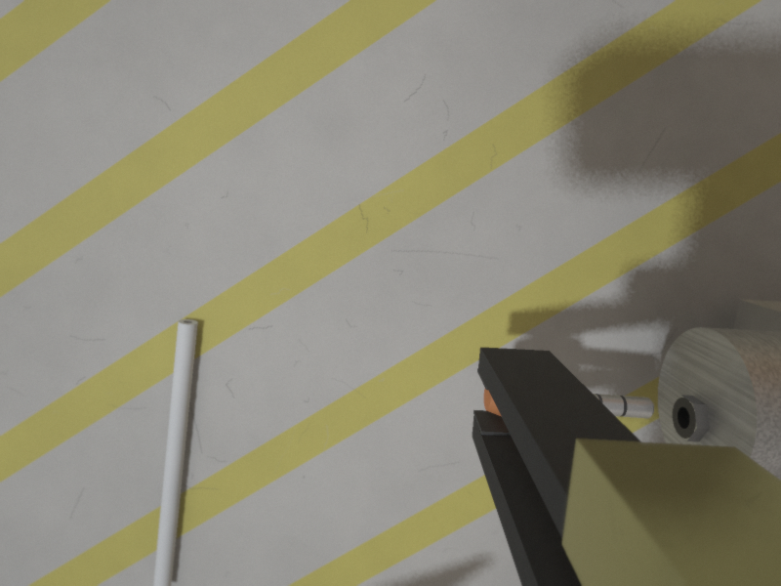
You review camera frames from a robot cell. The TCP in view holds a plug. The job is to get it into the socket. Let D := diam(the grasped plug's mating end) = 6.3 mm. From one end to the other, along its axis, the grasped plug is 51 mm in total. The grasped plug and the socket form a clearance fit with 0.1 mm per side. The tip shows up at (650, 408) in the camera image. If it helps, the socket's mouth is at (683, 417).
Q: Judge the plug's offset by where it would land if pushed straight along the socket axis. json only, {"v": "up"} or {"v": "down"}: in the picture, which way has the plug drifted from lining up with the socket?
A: {"v": "up"}

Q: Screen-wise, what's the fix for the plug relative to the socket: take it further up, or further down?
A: Take it further down on the screen.

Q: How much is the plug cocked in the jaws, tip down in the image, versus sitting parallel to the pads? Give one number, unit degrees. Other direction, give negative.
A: 2

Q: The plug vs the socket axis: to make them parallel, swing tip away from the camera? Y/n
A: no

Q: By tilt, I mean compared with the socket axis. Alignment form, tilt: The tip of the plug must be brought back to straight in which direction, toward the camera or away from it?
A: The tip must be brought back 3° toward the camera.

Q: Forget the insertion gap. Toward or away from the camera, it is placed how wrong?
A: Too far away from the camera

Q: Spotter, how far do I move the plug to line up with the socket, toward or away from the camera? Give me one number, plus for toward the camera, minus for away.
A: +1.1 mm
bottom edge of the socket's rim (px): (684, 428)
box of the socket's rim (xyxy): [677, 406, 690, 428]
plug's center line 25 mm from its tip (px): (571, 402)
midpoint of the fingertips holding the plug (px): (508, 392)
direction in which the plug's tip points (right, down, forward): [1.00, 0.08, 0.05]
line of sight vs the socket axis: 59°
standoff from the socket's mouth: 9.6 mm
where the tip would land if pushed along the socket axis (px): (681, 409)
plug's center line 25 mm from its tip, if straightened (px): (569, 403)
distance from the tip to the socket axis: 2.6 mm
